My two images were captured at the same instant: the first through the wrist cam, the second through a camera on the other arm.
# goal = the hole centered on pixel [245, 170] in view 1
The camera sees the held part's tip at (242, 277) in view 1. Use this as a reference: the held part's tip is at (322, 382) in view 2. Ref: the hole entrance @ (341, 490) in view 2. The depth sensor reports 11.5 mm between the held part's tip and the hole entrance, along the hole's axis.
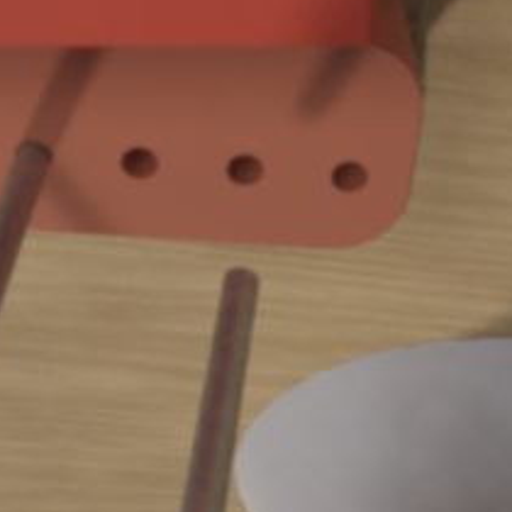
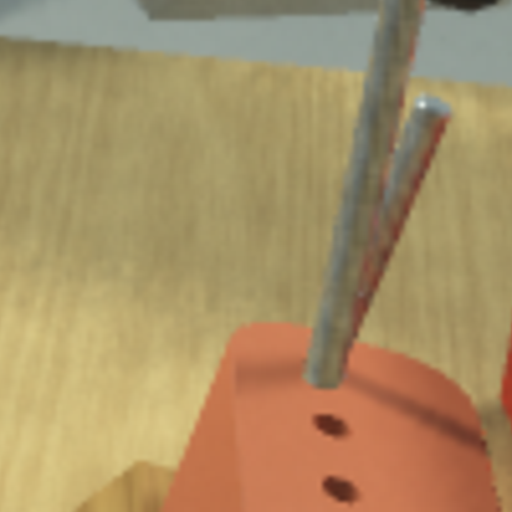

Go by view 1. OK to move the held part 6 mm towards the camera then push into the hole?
Not yet. Tilt the held part's back end 5 degrees right and 9 degrees towards the camera, pivoting on its tip. Then make that move, and guide it straight in.
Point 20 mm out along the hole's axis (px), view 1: (239, 282)
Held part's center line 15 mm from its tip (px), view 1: (222, 392)
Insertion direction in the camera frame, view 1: [-0.01, -0.46, 0.89]
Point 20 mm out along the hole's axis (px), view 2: (413, 325)
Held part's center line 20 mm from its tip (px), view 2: (362, 195)
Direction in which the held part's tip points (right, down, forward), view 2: [-0.14, 0.89, 0.43]
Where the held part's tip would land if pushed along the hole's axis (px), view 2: (282, 476)
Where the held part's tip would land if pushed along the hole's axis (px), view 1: (244, 214)

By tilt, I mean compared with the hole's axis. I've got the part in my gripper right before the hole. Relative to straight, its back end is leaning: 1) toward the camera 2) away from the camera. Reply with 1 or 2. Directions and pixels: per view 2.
2
